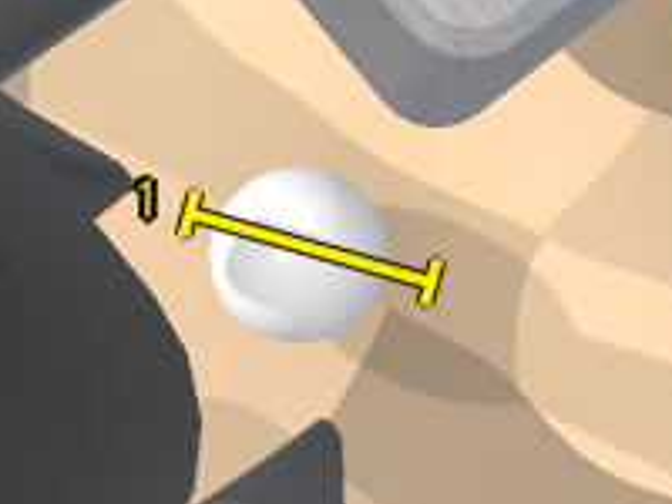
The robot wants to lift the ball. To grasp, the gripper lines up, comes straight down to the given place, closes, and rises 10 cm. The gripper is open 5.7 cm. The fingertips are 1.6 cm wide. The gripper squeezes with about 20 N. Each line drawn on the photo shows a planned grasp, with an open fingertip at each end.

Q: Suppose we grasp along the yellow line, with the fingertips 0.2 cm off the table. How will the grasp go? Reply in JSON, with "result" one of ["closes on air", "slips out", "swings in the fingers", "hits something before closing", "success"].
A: {"result": "success"}
